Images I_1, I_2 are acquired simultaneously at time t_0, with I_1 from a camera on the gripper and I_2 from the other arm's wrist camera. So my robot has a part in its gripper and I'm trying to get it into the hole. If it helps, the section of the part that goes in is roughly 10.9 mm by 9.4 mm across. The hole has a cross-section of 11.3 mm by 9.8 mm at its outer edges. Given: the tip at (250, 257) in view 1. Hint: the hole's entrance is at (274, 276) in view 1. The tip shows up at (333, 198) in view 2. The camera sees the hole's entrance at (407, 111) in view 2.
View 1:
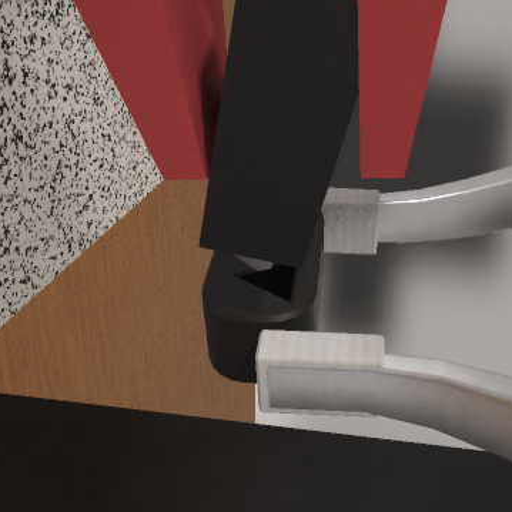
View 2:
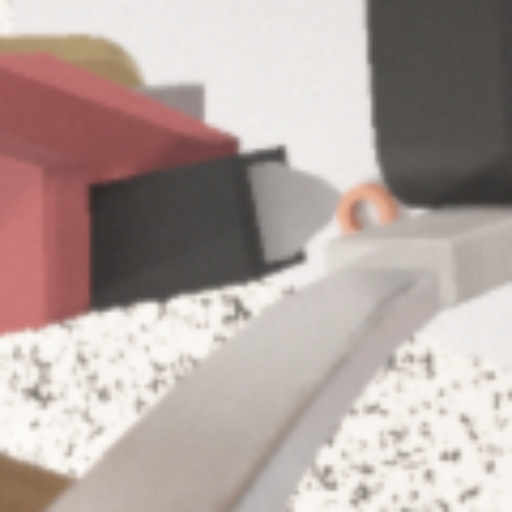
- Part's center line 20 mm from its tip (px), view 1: (273, 158)
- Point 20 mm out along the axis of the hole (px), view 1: (271, 180)
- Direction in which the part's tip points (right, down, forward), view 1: [-0.27, 0.70, 0.67]
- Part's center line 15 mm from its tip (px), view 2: (211, 222)
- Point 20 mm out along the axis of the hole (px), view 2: (257, 118)
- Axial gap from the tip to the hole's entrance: 12.0 mm
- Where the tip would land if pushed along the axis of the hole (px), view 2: (424, 196)
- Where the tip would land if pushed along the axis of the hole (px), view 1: (253, 314)
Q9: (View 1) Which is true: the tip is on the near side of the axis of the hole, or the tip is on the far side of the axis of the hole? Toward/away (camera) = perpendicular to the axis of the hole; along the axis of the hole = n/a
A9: Near side
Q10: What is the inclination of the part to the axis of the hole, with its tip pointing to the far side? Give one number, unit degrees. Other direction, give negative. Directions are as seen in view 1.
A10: 10
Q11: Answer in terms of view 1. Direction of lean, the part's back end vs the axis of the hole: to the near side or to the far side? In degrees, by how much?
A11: Near side, 10°
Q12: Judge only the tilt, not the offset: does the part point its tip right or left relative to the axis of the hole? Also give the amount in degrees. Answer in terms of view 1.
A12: Left, 11°
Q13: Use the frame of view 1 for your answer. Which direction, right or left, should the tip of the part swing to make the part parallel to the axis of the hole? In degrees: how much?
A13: Right, 11°
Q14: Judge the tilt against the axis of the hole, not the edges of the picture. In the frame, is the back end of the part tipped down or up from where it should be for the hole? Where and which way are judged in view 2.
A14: down
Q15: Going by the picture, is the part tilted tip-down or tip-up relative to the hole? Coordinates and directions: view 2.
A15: tip-up
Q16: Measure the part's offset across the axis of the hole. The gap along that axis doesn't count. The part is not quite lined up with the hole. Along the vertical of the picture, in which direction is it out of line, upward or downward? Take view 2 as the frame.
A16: Downward
